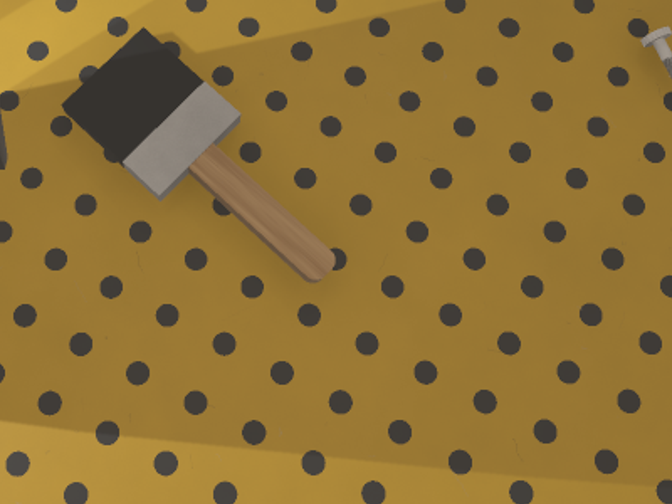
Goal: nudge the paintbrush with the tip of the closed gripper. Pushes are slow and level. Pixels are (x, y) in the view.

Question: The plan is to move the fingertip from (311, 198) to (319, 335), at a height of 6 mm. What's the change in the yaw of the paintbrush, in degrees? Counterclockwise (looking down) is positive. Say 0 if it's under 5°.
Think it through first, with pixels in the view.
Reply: In the view, it goes mostly down.
The center of mass is at (187, 146).
The push's line passes right of the center of mass.
Pushing down, right of the center of mass, turns it clockwise.
Answer: -10
